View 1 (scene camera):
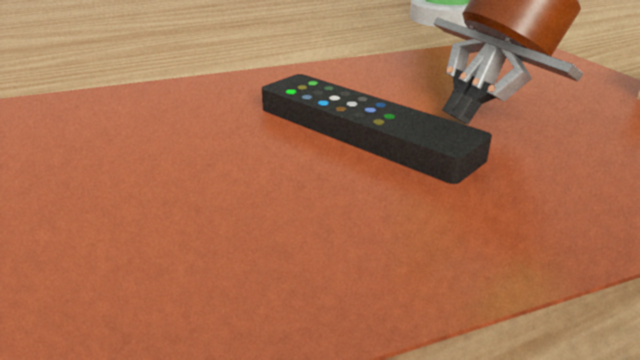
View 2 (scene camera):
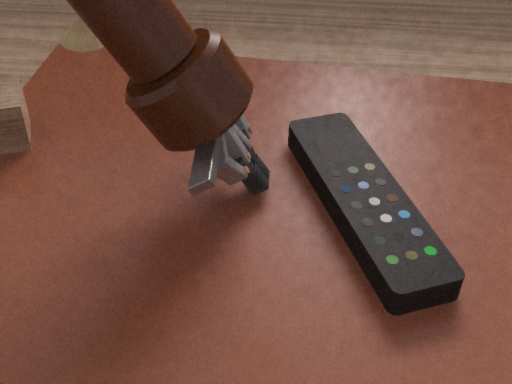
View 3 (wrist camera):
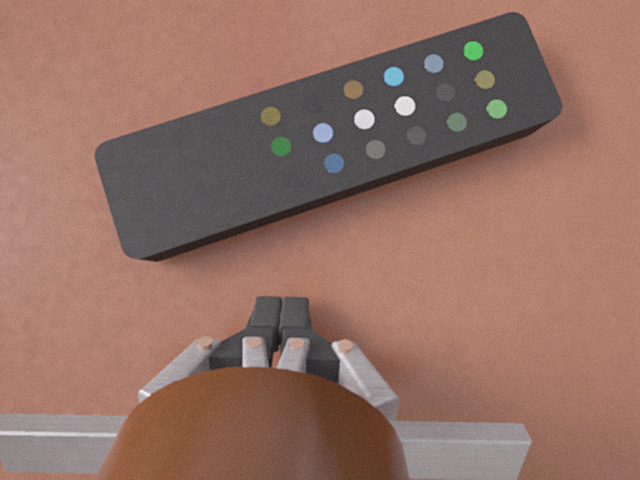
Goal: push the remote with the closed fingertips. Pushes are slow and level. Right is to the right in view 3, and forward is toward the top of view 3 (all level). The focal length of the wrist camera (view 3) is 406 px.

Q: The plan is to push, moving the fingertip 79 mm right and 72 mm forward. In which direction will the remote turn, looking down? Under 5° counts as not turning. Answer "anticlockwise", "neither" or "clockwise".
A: anticlockwise

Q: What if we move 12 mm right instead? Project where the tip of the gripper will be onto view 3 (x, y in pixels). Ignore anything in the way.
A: (314, 309)

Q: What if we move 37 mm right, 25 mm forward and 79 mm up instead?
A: (450, 204)

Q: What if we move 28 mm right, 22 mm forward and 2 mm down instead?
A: (355, 252)
